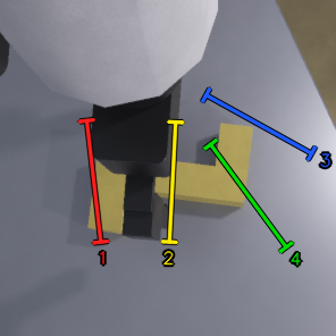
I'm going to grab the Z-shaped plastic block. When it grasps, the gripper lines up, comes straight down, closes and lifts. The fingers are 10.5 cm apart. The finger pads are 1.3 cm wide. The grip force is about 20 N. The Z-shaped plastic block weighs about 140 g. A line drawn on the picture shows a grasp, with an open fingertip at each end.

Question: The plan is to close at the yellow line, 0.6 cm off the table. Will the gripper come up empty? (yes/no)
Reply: no
